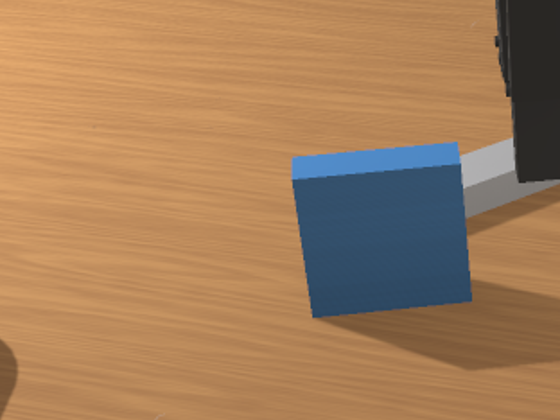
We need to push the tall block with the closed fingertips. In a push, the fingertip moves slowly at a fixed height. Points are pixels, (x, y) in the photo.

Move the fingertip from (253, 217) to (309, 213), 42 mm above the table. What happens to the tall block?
It slides along with almost no turn.

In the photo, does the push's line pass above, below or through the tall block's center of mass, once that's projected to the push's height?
Through it

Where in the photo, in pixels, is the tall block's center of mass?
(384, 230)

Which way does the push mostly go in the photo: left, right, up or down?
right
